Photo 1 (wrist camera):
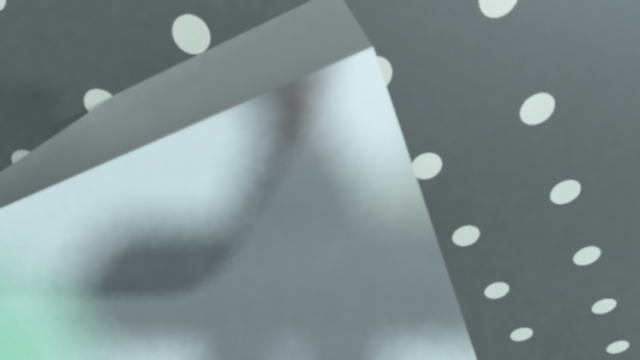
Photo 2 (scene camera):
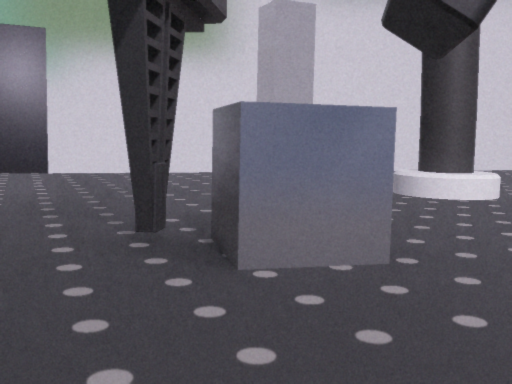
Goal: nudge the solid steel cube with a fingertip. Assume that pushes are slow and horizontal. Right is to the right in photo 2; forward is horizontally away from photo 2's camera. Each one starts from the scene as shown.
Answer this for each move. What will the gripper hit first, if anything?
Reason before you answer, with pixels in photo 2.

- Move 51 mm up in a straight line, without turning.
Path of the gripper's tip: (150, 229) to (150, 110)
Height above the table: 6 mm to 57 mm
Nothing is in the way.
Answer: Nothing

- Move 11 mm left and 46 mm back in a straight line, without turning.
Path of the gripper's tip: (150, 229) to (92, 251)
Height above the table: 6 mm to 6 mm
Nothing is in the way.
Answer: Nothing

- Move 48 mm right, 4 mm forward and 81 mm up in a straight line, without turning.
Path of the gripper's tip: (150, 229) to (265, 42)
Height above the table: 6 mm to 87 mm
After 39 mm, a finger hits the solid steel cube at (214, 108).
Answer: The solid steel cube

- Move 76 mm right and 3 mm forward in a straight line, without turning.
Path of the gripper's tip: (150, 229) to (325, 232)
Height above the table: 6 mm to 6 mm
After 18 mm, a finger hits the solid steel cube at (213, 109).
Answer: The solid steel cube

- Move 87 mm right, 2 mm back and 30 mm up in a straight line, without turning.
Path of the gripper's tip: (150, 229) to (354, 164)
Height above the table: 6 mm to 36 mm
After 19 mm, a finger hits the solid steel cube at (213, 109).
Answer: The solid steel cube
